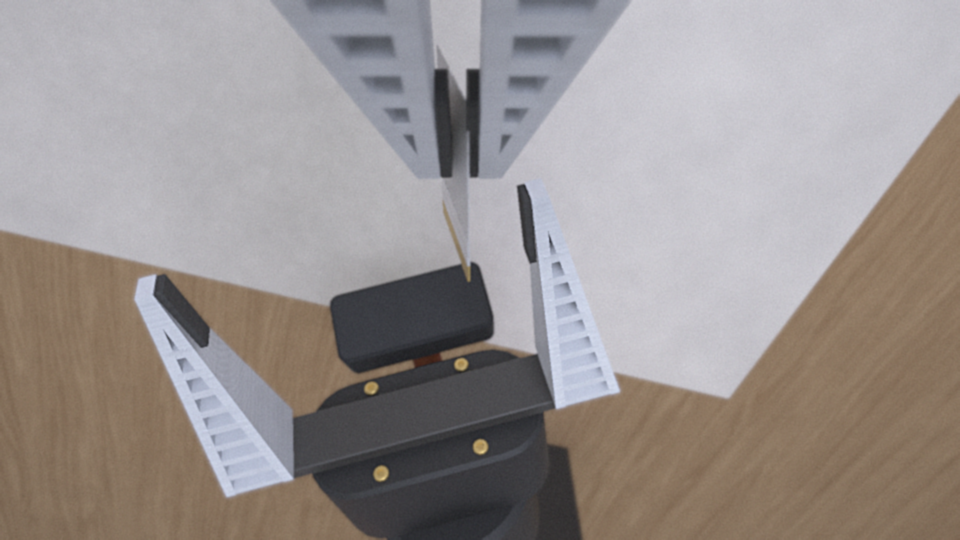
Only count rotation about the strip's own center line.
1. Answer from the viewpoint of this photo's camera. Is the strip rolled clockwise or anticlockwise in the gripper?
anticlockwise
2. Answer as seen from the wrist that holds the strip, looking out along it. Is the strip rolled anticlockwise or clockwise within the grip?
anticlockwise
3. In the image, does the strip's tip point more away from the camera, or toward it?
away
